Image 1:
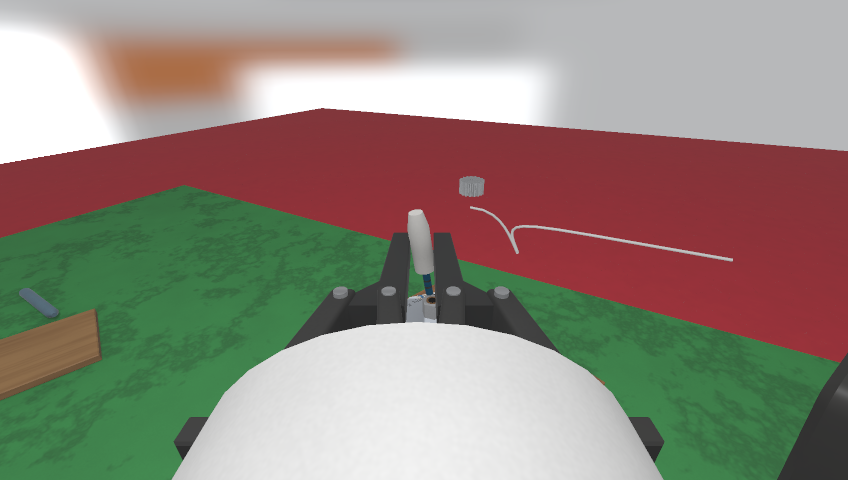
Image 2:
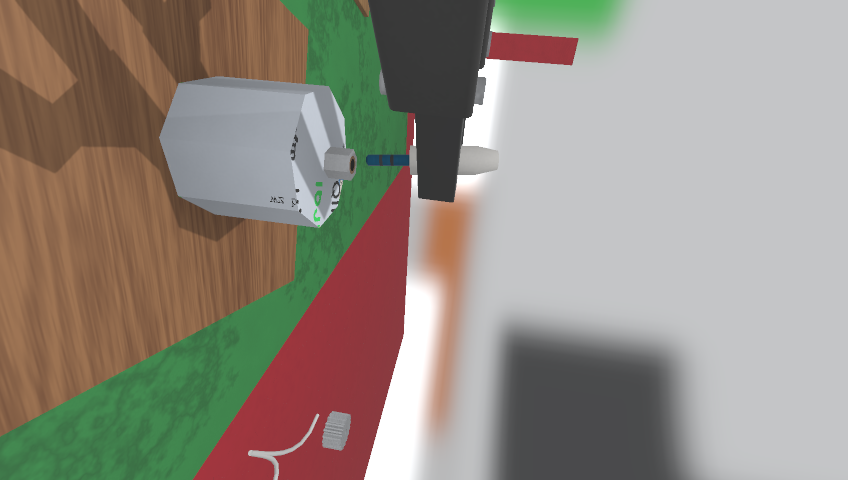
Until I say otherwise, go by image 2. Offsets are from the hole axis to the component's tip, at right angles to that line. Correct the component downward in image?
Yes
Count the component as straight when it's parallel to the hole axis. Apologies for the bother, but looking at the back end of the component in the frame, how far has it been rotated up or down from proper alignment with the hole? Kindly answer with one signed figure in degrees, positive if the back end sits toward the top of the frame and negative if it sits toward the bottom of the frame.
+6°
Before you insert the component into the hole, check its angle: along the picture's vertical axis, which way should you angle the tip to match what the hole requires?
Up
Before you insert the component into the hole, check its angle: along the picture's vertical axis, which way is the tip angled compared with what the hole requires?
Down
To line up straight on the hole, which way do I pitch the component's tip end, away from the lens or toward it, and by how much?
Away from the lens, 5°
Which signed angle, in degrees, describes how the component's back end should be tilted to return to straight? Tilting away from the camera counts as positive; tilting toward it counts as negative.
-5°
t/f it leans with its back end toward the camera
false
